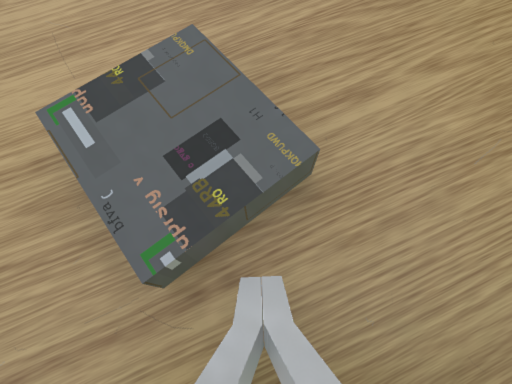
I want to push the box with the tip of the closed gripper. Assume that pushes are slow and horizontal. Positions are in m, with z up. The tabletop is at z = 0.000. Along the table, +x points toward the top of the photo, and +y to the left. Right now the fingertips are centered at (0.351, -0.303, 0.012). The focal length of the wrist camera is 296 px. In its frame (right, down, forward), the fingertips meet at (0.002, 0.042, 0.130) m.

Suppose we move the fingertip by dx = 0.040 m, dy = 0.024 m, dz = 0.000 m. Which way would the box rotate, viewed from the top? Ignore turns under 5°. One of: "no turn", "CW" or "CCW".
no turn
